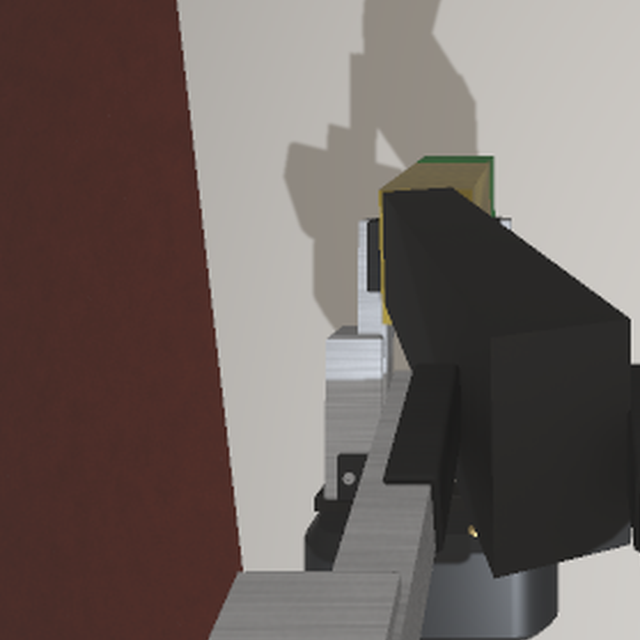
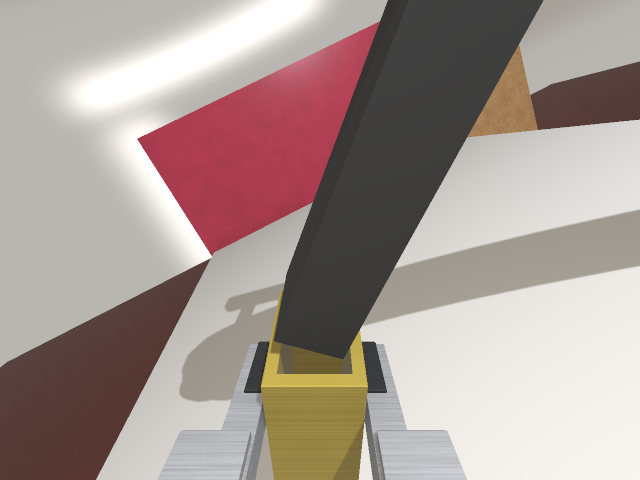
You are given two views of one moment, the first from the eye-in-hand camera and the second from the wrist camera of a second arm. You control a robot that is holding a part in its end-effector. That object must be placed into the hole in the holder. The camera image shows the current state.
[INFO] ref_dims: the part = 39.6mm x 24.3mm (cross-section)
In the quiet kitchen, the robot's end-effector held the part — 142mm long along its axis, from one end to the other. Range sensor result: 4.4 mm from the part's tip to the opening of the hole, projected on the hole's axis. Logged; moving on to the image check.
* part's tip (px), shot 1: (418, 245)
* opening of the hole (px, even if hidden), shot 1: (426, 257)
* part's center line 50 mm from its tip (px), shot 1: (448, 286)
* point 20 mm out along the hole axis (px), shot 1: (416, 274)
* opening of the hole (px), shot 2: (316, 329)
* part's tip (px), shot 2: (311, 310)
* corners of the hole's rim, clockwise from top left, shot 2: (288, 296), (345, 296), (352, 374), (276, 374)
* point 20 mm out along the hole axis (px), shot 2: (315, 286)
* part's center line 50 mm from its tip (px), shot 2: (362, 194)
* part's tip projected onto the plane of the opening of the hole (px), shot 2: (311, 319)
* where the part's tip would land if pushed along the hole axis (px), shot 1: (421, 242)

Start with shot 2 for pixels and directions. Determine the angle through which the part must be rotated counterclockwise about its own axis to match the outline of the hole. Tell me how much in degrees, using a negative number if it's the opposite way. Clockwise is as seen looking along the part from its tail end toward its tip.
0

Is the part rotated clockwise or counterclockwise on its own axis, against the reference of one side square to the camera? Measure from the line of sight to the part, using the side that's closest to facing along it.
counterclockwise

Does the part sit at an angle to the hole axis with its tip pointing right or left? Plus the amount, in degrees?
left, 20°

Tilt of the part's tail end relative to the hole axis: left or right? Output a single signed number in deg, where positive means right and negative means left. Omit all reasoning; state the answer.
20

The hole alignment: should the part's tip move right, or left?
right

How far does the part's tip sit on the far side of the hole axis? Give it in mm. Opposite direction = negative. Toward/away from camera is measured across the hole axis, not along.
5.5

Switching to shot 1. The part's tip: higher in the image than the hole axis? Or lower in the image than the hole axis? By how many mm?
higher, 5.5 mm

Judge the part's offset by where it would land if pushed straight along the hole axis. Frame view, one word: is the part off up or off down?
up
